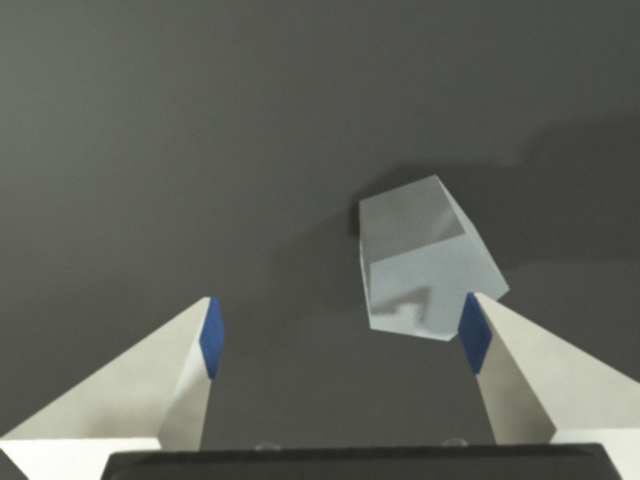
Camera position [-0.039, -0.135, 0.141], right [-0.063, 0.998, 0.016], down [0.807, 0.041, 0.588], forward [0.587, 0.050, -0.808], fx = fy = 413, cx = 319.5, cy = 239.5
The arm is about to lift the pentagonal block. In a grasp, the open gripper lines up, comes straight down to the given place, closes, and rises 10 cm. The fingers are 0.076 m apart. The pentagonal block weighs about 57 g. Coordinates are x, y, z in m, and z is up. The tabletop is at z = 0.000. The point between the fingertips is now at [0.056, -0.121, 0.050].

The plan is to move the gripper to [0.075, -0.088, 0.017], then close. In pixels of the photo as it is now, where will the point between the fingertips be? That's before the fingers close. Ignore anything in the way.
[413, 289]

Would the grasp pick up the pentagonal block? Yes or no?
Yes
